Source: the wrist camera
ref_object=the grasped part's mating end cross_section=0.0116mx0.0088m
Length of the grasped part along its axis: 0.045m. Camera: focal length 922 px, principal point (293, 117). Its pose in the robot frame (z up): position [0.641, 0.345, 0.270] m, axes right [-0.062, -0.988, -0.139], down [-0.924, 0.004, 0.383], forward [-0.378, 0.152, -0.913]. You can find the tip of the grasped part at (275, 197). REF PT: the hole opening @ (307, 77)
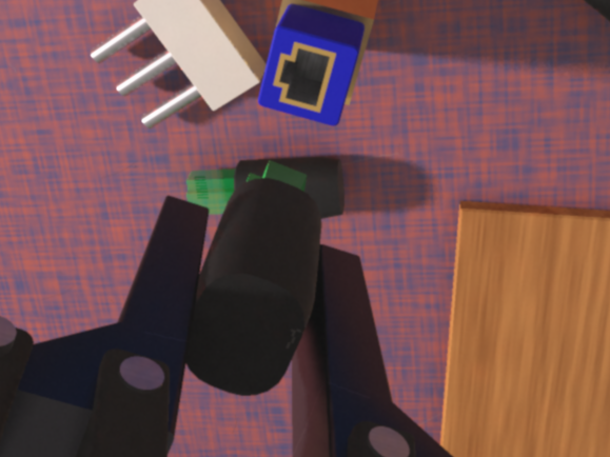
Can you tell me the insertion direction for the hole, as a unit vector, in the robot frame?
[0.00, 0.00, -1.00]

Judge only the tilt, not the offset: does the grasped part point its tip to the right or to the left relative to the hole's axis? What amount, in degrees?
Left, 2°

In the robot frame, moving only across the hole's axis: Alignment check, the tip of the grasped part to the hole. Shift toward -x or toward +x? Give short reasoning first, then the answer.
Move to the right ≈ -1.9 mm, along [-0.36, -0.93, 0.00]
Move further from the camera ≈ -1.3 mm, along [-0.93, 0.36, 0.00]
x: -1.9 × -0.36 + -1.3 × -0.93 = 1.9 mm
Answer: +x

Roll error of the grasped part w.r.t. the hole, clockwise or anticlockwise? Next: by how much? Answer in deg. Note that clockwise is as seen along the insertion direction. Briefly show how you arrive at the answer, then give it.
Across its tip, its midline runs from (251, 187) to (300, 206)
Matched to the hole, that would run from (250, 190) to (301, 204)
So it's rolled about 7° clockwise
Answer: Clockwise, 7°

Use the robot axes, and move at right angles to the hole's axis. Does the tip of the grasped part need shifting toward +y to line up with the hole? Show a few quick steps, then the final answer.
Move to the right ≈ -1.9 mm, along [-0.36, -0.93, 0.00]
Move further from the camera ≈ -1.3 mm, along [-0.93, 0.36, 0.00]
y: -1.9 × -0.93 + -1.3 × 0.36 = 1.3 mm
Answer: Yes

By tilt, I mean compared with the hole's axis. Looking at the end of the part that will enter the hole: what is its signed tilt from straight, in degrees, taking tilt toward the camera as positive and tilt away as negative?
-7°

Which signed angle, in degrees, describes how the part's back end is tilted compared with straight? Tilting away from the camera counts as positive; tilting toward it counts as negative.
-7°

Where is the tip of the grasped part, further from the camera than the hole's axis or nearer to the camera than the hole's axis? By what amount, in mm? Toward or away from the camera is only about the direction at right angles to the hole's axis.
Further, 1.3 mm

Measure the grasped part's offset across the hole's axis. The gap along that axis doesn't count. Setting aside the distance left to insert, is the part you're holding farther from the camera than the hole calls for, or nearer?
Farther

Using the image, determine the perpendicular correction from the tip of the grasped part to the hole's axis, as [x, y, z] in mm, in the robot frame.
[1.9, 1.2, 0.0]
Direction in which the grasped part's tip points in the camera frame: [0.07, -0.28, 0.96]
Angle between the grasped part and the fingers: 10°

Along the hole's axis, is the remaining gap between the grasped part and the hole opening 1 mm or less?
No
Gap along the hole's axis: 52.9 mm
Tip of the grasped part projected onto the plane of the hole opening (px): (313, 85)
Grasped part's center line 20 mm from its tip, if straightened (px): (254, 260)
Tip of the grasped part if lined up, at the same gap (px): (267, 187)
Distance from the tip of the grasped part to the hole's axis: 2.3 mm
